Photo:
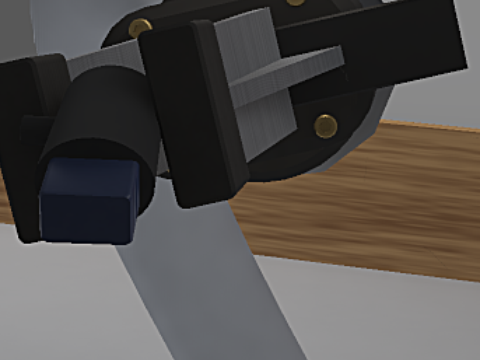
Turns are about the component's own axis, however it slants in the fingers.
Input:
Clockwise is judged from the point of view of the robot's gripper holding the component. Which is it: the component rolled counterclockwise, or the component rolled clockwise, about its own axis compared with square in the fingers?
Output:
Counterclockwise

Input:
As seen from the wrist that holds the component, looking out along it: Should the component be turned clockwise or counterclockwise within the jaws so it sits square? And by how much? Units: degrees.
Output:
Clockwise, 17°

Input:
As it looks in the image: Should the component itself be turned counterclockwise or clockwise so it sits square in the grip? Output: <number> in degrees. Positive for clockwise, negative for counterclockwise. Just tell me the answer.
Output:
-17
